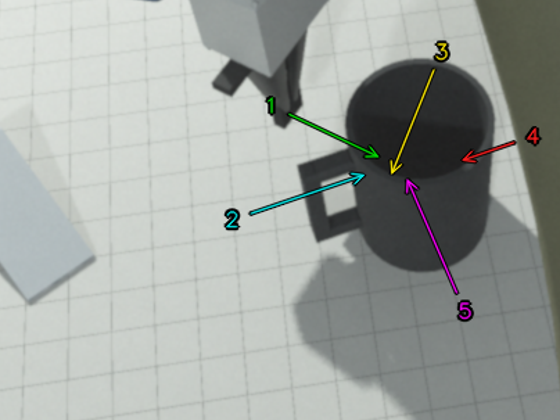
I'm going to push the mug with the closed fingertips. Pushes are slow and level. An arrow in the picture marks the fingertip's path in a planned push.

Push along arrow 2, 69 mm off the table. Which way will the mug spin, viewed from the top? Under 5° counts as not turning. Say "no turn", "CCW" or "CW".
no turn

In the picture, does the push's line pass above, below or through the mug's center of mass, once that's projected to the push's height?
Through it

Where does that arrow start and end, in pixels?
From (250, 213) to (363, 175)
